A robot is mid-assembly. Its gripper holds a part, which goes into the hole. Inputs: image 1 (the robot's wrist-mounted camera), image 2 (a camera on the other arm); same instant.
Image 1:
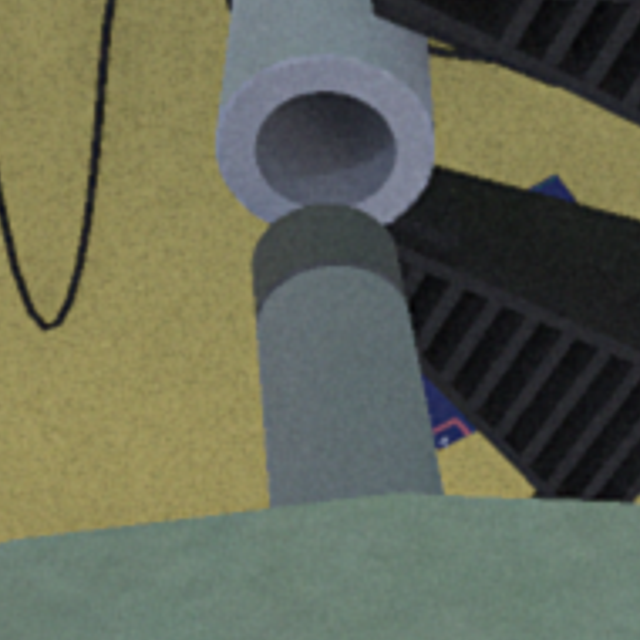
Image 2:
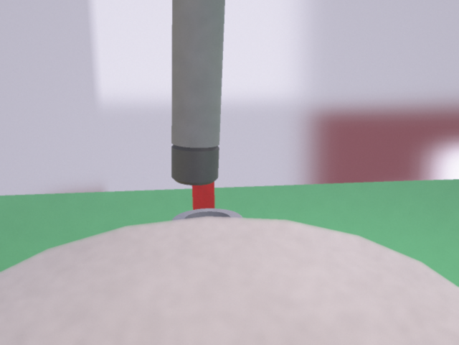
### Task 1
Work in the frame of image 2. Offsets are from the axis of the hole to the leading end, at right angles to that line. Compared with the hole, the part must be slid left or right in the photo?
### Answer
Right

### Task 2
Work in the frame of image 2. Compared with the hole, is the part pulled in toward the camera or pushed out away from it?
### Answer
Pulled in

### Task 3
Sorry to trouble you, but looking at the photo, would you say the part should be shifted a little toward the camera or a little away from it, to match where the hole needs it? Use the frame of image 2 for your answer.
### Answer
away

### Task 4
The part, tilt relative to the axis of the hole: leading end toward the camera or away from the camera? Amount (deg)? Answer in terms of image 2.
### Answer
Away, 5°

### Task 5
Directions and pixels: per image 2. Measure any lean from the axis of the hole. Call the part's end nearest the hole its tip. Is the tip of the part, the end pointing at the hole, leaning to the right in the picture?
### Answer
No

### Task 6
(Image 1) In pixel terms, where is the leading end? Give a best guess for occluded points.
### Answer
(323, 256)

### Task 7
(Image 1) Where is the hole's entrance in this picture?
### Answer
(325, 152)

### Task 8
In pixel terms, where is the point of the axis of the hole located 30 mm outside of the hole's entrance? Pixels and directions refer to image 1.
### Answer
(320, 357)

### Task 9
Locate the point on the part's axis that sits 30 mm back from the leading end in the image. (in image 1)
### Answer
(355, 488)

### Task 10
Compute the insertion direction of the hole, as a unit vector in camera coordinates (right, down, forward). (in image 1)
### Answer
[-0.08, -0.61, 0.79]

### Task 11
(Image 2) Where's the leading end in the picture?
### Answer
(194, 179)

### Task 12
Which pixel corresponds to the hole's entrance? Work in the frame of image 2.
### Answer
(207, 218)

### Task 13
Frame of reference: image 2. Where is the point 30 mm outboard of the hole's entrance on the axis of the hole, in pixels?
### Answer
(204, 114)

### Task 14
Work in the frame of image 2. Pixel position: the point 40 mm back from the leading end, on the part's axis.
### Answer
(198, 27)

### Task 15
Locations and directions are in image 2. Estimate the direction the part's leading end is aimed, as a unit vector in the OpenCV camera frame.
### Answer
[-0.05, 0.97, 0.25]

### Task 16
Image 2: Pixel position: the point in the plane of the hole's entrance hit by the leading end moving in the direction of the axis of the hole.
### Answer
(196, 220)

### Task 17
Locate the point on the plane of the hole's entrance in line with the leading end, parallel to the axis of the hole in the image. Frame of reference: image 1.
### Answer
(325, 182)
